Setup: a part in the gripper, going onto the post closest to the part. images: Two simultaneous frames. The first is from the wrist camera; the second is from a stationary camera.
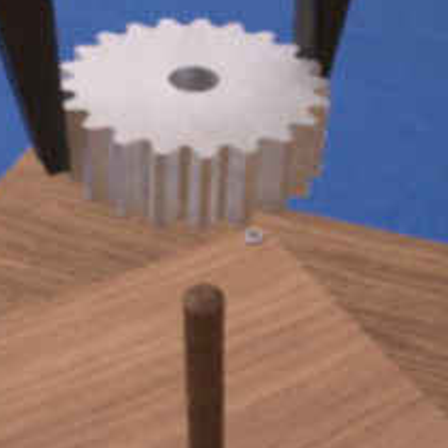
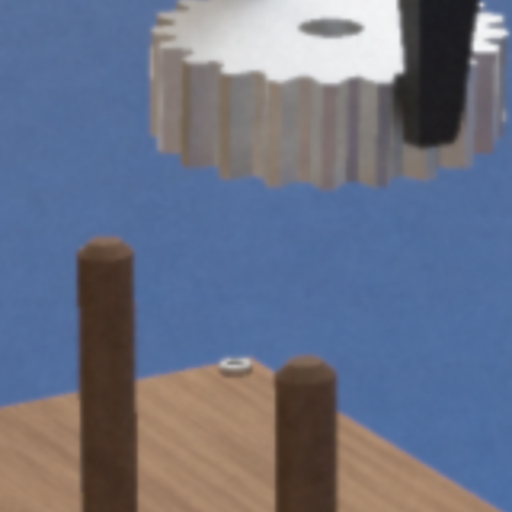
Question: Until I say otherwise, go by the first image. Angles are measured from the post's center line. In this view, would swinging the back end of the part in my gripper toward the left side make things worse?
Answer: No
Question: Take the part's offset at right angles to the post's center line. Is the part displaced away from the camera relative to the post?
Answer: Yes
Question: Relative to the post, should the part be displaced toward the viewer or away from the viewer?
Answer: Toward the viewer
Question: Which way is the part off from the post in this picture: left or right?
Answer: left
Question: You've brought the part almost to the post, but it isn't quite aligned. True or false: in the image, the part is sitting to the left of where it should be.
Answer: True
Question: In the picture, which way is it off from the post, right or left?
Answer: left
